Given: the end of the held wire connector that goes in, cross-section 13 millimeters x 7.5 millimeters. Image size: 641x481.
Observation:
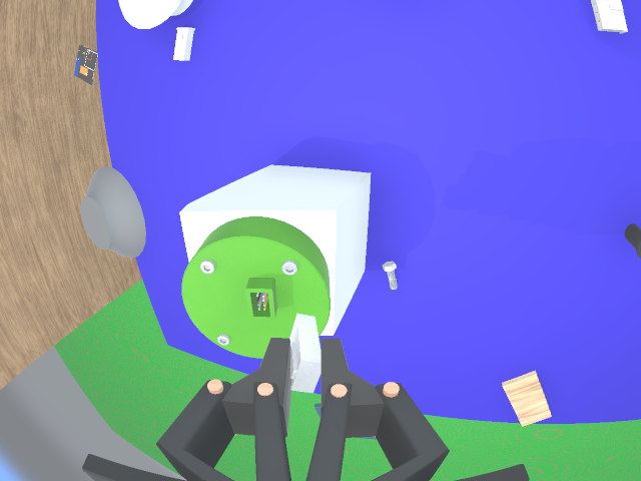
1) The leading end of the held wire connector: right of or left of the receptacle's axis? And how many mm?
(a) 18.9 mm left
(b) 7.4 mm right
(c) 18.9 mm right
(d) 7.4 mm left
c

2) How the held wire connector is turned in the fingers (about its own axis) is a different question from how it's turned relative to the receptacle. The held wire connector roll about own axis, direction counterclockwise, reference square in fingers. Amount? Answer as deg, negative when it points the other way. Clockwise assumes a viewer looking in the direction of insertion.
-16

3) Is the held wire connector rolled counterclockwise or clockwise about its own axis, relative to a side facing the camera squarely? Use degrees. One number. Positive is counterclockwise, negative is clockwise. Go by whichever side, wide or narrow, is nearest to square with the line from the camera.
-19

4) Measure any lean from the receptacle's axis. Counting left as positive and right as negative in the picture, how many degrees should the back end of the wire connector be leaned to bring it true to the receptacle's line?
5°

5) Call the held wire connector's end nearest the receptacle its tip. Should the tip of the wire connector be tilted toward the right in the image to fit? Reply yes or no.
yes

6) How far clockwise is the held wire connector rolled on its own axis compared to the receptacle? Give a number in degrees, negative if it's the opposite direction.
16

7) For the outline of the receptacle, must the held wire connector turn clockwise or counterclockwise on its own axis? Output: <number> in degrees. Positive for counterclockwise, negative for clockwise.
16

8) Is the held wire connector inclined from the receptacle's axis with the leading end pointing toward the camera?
no

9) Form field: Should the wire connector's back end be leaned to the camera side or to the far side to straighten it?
The back end should be leaned 7° to the far side.
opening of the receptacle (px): [260, 305]
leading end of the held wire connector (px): [302, 327]
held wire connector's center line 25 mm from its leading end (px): [306, 368]
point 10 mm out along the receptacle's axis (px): [256, 319]
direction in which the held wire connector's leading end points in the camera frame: [-0.11, -0.34, 0.93]
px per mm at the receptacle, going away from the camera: 1.8
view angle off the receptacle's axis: 39°

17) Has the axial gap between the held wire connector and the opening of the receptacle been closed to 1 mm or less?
no
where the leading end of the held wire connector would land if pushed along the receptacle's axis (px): [303, 308]
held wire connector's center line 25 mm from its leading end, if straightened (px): [298, 373]
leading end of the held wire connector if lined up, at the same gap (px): [255, 323]
